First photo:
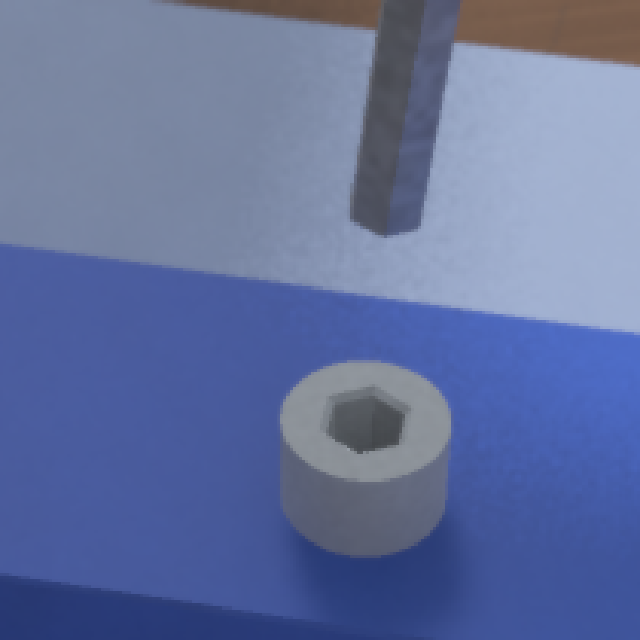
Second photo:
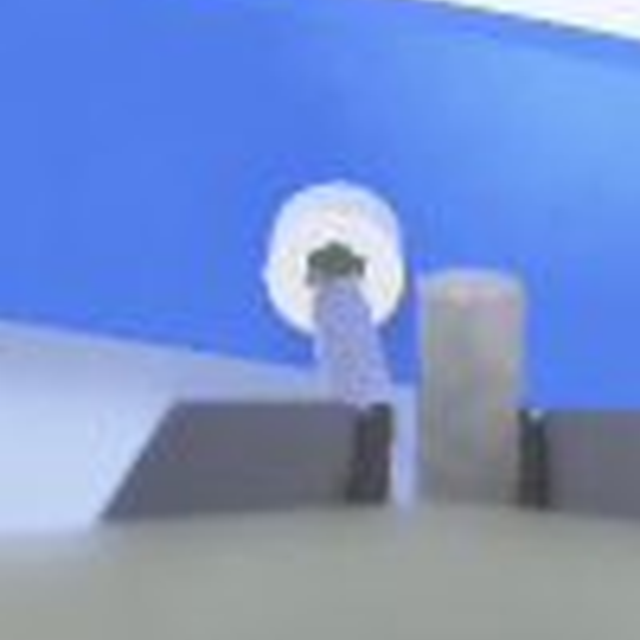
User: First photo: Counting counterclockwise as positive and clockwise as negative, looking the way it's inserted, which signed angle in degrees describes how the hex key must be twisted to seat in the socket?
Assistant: -9.5°
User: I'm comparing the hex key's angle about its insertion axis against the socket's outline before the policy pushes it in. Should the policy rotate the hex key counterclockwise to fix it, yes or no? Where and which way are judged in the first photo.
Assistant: No.
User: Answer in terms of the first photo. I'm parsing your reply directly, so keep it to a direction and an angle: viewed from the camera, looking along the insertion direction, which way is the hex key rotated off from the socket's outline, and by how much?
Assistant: counterclockwise 9.5°
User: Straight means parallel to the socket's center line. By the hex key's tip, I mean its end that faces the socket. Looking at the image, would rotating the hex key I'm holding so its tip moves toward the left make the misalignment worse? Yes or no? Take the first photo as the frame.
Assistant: Yes
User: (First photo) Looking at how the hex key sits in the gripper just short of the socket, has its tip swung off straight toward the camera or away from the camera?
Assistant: Its tip has swung 3.8° toward the camera.
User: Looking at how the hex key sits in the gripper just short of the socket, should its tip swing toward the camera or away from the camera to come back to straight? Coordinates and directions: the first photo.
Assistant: Its tip should swing 3.8° away from the camera.
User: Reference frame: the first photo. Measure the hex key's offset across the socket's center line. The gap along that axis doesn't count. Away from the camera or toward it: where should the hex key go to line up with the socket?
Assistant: Toward it
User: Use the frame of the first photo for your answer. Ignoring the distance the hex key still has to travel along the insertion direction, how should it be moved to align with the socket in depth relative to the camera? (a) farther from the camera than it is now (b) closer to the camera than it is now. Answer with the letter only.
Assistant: b
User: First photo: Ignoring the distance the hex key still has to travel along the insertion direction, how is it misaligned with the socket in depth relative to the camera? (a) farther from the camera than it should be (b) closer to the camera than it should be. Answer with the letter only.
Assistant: a
